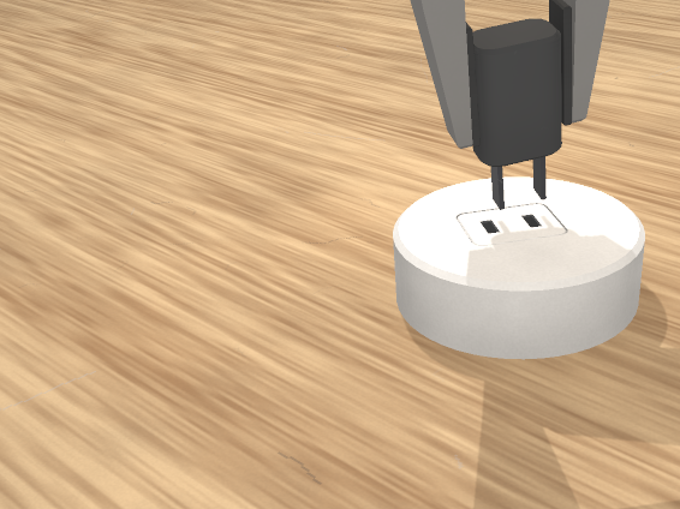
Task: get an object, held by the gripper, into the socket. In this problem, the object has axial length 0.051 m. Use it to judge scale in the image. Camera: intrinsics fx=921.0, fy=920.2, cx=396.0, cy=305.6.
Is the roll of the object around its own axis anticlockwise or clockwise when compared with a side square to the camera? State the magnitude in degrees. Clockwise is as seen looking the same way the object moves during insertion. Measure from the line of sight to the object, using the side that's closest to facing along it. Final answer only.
Anticlockwise, 19 deg
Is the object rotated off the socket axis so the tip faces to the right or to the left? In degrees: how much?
Right, 3 deg
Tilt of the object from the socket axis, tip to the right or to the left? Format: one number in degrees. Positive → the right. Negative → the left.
3
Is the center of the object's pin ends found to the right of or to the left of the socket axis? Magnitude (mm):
Right, 2 mm
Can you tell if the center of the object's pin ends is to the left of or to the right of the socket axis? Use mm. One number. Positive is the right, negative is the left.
2
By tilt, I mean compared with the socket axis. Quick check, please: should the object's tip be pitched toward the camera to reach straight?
Yes
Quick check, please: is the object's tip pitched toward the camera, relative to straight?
No
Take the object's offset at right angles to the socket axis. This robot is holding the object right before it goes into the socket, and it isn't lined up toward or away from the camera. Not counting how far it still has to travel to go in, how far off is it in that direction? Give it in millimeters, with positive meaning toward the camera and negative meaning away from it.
-4 mm
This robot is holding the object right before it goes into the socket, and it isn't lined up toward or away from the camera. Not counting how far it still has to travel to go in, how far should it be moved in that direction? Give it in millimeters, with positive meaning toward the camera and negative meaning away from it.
+4 mm
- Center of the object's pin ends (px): (519, 199)
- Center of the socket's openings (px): (510, 223)
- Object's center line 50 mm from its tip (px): (512, 35)
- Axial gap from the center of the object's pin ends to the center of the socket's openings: 6 mm
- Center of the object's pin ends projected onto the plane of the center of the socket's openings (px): (519, 217)
